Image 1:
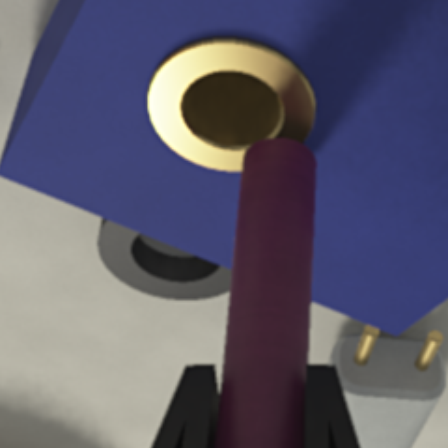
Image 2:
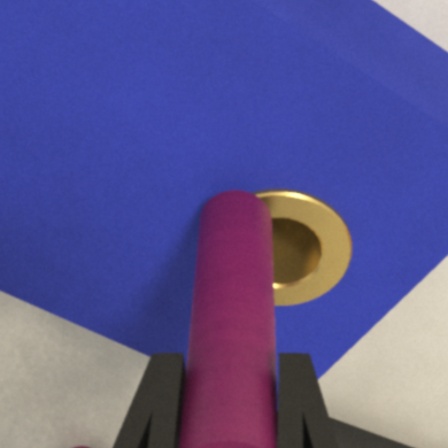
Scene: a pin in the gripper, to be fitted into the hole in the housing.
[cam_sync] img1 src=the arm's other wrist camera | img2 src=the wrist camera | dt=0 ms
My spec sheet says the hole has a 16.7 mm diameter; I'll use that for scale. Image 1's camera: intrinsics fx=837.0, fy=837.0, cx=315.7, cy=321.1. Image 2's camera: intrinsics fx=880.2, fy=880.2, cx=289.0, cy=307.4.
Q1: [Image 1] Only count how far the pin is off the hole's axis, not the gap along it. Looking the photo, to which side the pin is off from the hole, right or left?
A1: Right

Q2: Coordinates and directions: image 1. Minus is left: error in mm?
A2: 9 mm

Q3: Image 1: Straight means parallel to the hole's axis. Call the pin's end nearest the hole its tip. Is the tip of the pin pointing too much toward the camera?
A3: Yes

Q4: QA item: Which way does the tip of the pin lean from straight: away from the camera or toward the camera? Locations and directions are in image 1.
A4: The tip leans 6° toward the camera.

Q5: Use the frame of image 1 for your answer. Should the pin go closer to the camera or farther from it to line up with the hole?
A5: Closer

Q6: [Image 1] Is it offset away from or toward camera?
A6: Away
